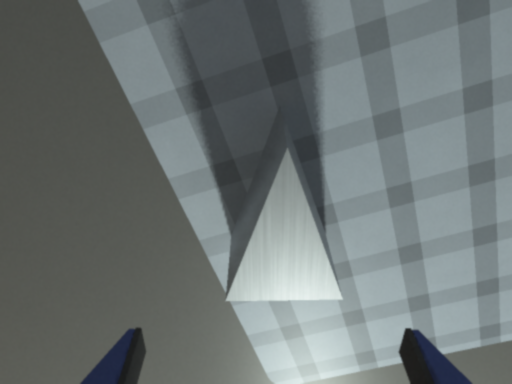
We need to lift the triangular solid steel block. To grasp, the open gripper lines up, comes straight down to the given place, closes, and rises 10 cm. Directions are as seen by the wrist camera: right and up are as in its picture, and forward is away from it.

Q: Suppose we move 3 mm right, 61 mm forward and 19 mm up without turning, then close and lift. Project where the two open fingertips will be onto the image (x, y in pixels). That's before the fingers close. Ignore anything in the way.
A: [184, 255] and [361, 256]

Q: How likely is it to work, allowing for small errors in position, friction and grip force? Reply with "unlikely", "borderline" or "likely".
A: borderline

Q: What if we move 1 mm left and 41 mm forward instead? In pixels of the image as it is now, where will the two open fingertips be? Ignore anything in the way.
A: [167, 304] and [365, 305]
